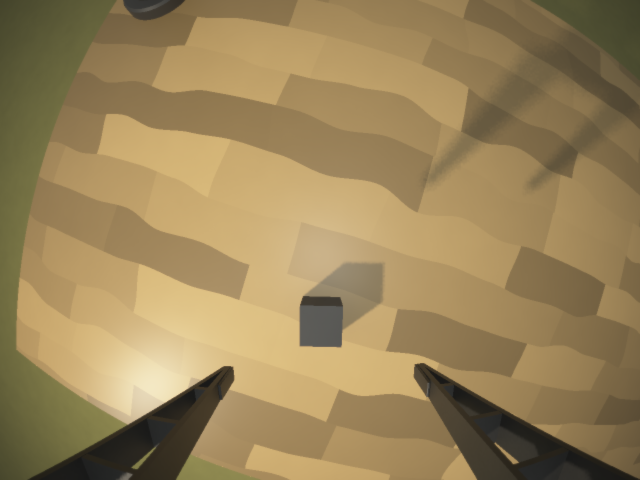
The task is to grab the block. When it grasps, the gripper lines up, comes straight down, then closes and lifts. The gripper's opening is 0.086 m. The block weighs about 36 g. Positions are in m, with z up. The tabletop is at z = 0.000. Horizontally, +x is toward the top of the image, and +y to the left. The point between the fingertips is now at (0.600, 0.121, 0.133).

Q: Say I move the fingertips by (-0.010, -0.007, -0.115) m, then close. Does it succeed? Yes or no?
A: Yes

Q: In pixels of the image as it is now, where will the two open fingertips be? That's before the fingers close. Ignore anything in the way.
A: (279, 329) and (384, 326)

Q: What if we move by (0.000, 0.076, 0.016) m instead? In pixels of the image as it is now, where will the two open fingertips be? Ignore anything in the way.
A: (89, 365) and (246, 386)

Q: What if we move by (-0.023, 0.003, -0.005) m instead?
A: (234, 407) and (401, 406)

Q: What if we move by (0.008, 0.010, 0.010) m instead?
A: (206, 364) and (398, 365)

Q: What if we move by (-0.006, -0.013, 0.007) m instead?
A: (257, 392) and (441, 385)
